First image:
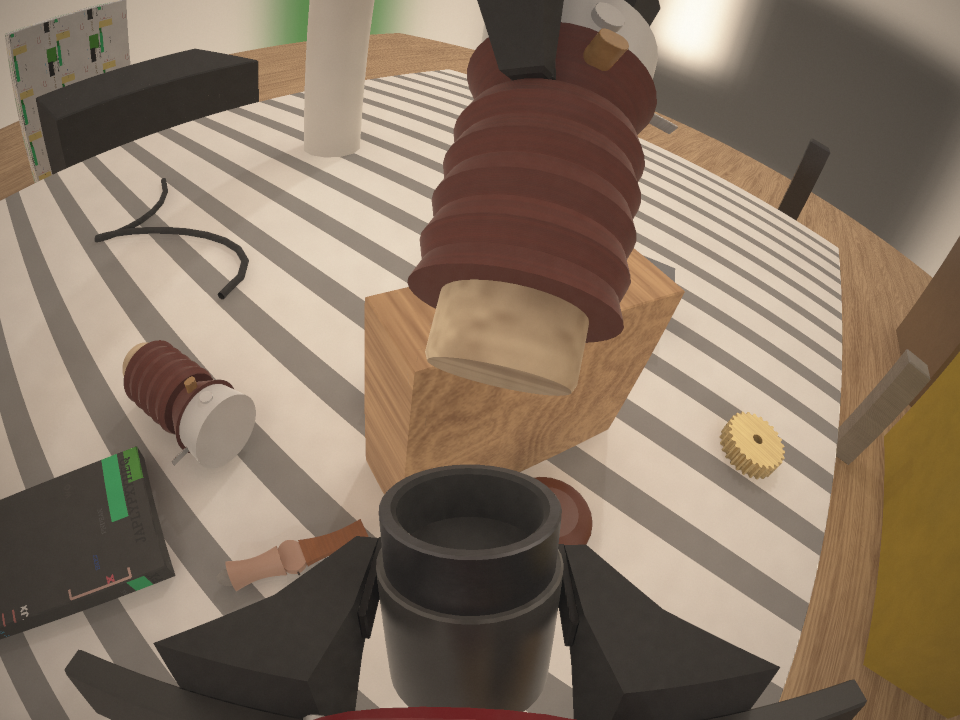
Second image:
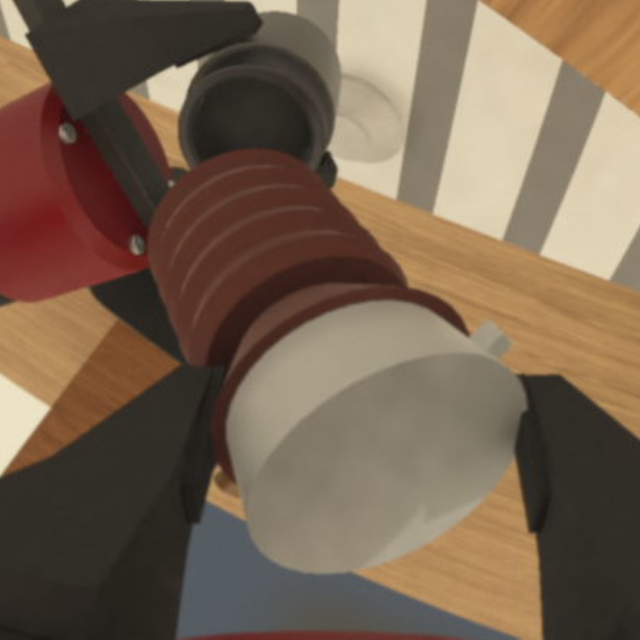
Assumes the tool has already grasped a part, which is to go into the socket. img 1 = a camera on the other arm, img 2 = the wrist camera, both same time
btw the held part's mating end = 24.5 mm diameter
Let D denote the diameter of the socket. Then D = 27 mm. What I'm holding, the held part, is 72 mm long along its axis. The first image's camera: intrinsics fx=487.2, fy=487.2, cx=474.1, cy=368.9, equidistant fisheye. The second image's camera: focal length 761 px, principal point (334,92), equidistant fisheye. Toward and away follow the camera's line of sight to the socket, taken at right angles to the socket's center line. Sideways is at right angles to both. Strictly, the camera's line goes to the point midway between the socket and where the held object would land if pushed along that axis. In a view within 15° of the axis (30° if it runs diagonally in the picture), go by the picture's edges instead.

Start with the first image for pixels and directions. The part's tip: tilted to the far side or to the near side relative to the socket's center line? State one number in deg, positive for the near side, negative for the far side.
24
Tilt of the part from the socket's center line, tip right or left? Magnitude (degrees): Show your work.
Tip at (499,377)
50 mm back along its center line: (554,123)
If it were straight, that would be at (503,59)
The difference has a component of 60.3 px right
At about 5.83 px/mm, that's 60.3 / 5.83 = 10.3 mm
Its rear end leans asin(10.3 / 50) = 12° that way, so its tip points left
Answer: 12° left
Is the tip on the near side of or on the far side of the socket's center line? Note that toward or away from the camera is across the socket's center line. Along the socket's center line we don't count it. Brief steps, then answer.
The first image: tip at (499,377), socket at (470,503)
The second image: tip at (226,210), socket at (249,137)
Let g be the gap along the axis, d the offset away from the first image's camera, and s the offset to the right in the first image
s ≈ 4.4 mm
In the first image it looks 19.5 mm out along the axis: 0.86 g + 0.51 d - 0.01 s = 19.5
In the second image it looks 14.9 mm out along the axis: 0.41 g - 0.68 d + 0.61 s = 14.9
Solving: g = 24.6 mm, d = -3.1 mm
Answer: Near side
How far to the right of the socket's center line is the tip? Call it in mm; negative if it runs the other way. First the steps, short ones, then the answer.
Tip at (499,377), socket at (470,503)
Gap along the axis ≈ 24.6 mm
Pushed straight in, it lands at (494,512)
Its miss has a component of 24.8 px right
Scale that way ≈ 5.62 px/mm
Offset = 24.8 / 5.62 = 4.4 mm
Answer: 4.4
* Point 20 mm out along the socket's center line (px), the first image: (471,398)
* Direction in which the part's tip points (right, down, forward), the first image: [-0.23, 0.96, -0.15]
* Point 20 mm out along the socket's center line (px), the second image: (233,176)
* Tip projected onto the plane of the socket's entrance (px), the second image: (246,158)
